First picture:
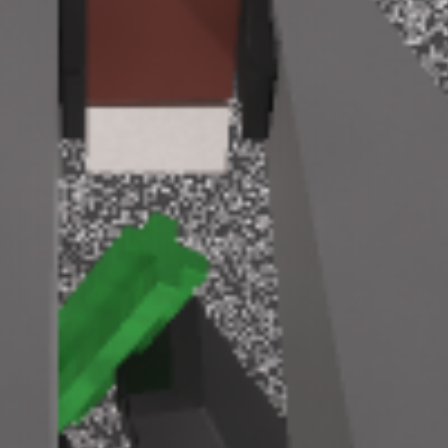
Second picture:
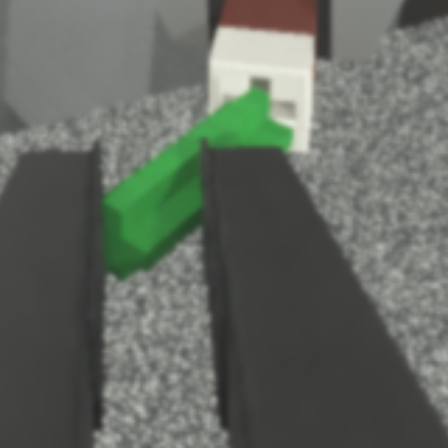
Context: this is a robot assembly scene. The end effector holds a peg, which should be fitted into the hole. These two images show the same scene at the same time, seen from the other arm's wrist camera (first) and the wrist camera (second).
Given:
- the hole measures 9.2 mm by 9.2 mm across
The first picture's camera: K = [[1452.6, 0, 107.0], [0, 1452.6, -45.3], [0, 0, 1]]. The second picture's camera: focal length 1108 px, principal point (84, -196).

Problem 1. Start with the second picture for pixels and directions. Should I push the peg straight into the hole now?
No. Tilt the peg's tail end 28° right and 3° toward the camera, pivoting on its tip. Move the peg 0.6 mm left and 6.1 mm away from the camera. Then guide it straight in.
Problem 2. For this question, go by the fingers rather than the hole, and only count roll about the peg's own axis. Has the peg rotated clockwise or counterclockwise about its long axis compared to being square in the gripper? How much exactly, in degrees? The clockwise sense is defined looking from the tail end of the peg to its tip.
Clockwise, 1°
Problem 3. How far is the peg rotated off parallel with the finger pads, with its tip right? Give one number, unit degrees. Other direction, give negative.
41
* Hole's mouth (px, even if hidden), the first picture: (153, 126)
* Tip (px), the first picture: (167, 250)
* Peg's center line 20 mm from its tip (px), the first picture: (68, 370)
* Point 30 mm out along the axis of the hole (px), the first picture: (145, 330)
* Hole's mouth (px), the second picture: (258, 108)
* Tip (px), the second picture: (261, 122)
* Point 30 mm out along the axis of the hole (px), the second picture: (226, 283)
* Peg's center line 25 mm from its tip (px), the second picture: (119, 236)
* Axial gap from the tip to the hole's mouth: 10.5 mm
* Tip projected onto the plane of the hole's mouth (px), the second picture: (270, 70)
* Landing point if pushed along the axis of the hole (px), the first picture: (171, 171)
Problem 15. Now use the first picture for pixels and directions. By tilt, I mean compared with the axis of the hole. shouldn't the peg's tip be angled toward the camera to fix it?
yes
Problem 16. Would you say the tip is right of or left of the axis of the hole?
Right
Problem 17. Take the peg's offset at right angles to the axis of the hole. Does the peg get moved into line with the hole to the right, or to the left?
left
